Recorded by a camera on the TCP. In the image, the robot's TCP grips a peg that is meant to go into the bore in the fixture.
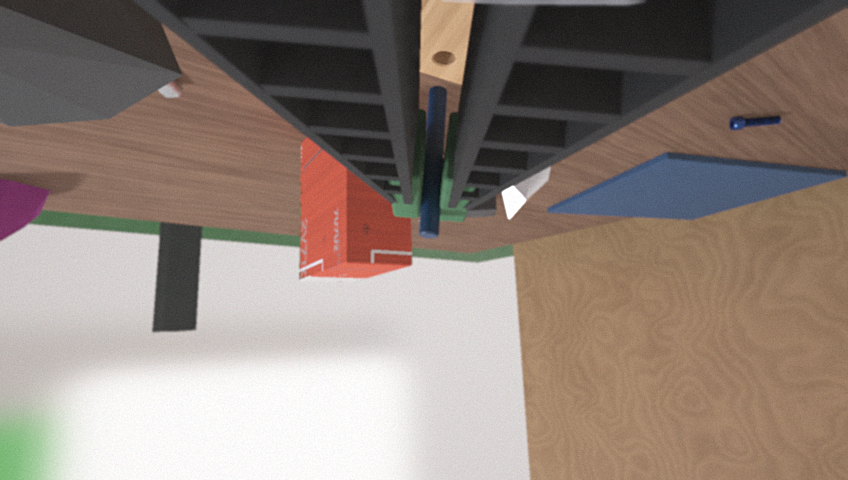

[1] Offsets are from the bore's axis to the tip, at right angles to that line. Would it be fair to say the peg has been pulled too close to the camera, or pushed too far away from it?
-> pulled
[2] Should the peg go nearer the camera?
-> No
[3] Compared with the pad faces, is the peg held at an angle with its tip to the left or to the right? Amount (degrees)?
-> 1° left
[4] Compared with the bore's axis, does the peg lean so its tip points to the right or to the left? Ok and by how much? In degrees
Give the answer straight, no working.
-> 1° left
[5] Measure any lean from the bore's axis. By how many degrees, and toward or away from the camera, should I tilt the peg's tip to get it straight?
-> 2 degrees, toward the camera.
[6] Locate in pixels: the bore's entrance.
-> [444, 59]
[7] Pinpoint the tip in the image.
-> [438, 90]
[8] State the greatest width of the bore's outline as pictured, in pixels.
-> 23
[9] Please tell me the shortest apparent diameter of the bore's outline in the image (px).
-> 14
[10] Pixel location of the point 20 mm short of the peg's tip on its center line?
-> [433, 157]
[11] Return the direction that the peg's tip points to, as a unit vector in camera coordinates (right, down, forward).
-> [0.06, -0.96, 0.27]
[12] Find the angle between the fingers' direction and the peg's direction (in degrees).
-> 88
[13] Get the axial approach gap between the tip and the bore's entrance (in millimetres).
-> 11.9
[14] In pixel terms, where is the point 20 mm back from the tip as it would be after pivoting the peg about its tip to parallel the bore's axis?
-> [432, 158]
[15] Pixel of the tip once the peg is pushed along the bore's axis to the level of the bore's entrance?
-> [441, 51]
